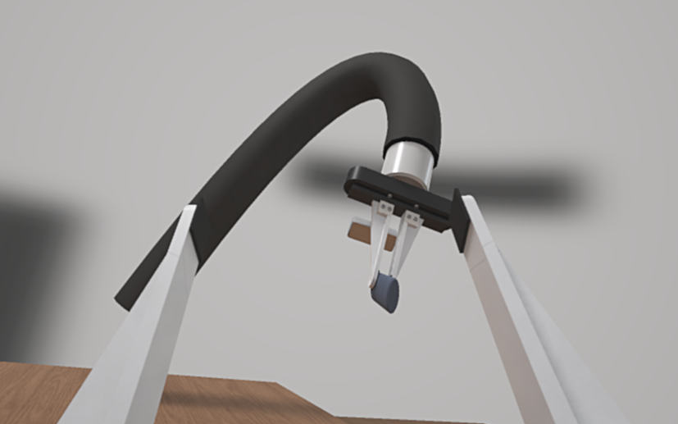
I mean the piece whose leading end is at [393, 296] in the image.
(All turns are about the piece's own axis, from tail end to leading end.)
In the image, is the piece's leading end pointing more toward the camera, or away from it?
toward

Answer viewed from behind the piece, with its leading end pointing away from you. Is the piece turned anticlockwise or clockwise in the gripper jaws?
clockwise

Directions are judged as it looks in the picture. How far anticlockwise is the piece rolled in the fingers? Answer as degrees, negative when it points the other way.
12

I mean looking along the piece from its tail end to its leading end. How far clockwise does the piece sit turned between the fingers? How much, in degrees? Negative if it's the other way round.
12

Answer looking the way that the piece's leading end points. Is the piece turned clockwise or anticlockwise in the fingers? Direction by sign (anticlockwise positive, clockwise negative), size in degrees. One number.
-12
